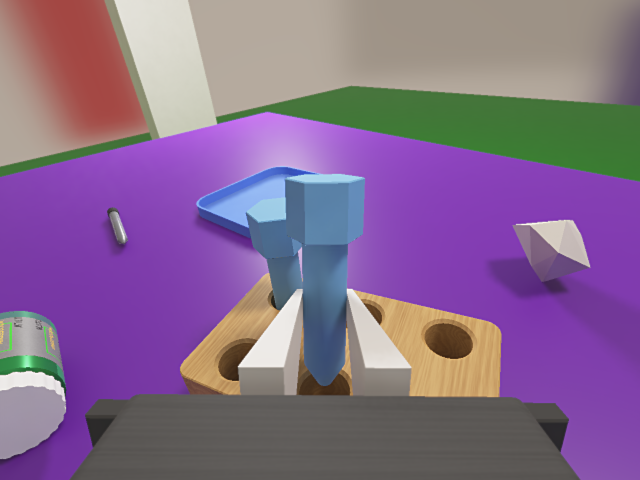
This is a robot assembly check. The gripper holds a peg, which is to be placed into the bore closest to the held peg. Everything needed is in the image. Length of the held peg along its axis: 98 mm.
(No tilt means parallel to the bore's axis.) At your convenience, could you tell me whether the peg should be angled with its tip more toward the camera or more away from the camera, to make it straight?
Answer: Away
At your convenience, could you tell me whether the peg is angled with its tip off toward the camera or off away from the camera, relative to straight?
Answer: Toward
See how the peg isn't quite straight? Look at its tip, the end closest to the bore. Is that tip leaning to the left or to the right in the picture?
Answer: Left
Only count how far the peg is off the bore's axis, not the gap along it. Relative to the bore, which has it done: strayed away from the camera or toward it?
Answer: away
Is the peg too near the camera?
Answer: No
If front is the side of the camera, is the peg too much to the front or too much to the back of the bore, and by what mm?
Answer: Too much to the back, 2 mm.
